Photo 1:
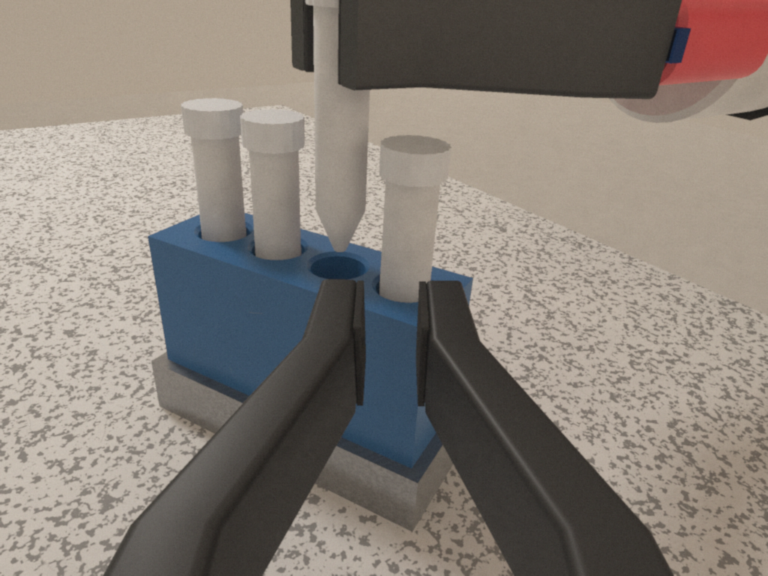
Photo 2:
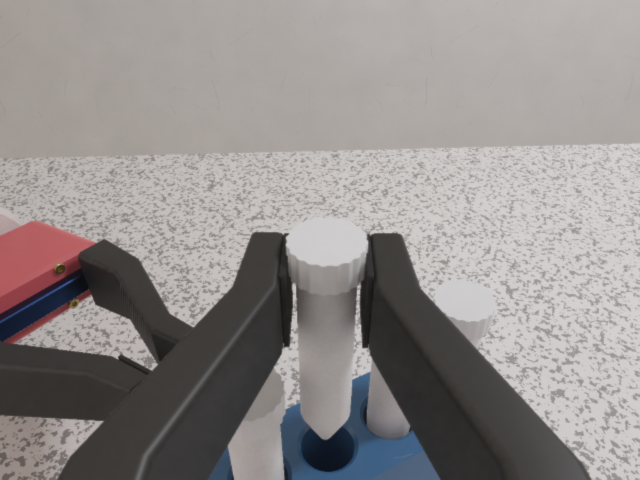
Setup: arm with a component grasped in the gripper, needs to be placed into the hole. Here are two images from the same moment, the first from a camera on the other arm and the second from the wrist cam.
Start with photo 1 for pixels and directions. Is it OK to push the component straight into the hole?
Yes. It's lined up and straight, so push it straight in.
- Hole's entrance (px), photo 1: (338, 265)
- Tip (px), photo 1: (340, 249)
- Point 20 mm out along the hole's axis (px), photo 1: (338, 206)
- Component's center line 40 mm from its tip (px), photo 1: (341, 121)
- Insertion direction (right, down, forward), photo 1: [-0.05, 0.87, 0.49]
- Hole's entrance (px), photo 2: (327, 444)
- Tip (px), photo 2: (325, 434)
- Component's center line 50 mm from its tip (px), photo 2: (326, 324)
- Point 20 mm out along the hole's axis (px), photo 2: (328, 407)
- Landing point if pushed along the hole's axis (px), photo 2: (325, 444)
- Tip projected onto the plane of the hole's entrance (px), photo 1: (339, 266)

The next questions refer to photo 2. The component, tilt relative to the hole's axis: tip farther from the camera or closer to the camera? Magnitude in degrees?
0°

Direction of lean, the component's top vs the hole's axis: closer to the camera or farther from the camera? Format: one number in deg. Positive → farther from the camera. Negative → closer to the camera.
0
